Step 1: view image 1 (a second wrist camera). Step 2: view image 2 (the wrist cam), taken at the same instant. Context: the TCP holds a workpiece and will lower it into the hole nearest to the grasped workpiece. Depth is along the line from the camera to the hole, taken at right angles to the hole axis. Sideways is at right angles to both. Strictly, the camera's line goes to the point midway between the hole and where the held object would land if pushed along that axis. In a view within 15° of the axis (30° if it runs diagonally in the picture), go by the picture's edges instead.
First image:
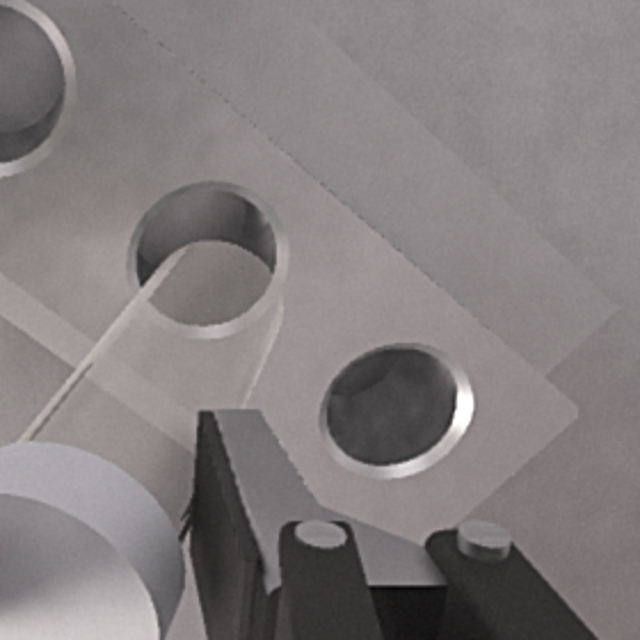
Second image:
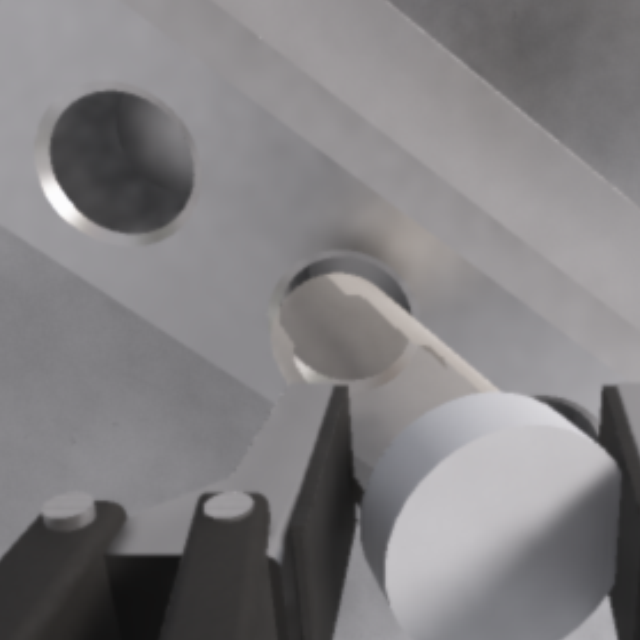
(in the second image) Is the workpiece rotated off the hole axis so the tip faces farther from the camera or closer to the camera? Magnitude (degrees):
13° farther

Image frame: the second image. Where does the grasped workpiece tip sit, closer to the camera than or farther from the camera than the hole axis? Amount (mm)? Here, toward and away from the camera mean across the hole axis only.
3.1 mm closer

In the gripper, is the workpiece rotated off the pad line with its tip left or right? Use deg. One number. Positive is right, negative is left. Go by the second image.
-21

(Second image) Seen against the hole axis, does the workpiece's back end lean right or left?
right

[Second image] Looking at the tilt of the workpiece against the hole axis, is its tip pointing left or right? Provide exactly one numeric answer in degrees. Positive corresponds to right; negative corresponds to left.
-18
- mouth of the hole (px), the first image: (207,263)
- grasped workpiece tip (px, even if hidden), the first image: (216,303)
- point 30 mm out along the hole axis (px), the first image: (231,316)
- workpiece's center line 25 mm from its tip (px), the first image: (179,362)
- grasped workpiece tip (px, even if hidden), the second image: (334,334)
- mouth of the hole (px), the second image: (344,323)
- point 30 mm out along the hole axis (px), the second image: (322,384)
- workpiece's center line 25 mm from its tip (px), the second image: (368,375)
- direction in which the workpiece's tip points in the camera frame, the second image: [-0.36, -0.32, 0.87]
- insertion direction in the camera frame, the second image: [0.00, -0.42, 0.91]
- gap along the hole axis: 14.2 mm
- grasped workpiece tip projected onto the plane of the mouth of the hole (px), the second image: (344,309)
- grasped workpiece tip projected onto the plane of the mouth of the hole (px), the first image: (206,279)

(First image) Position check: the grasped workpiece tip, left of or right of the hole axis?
left

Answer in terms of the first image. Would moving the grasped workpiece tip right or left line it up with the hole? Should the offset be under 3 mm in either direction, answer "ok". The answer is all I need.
ok
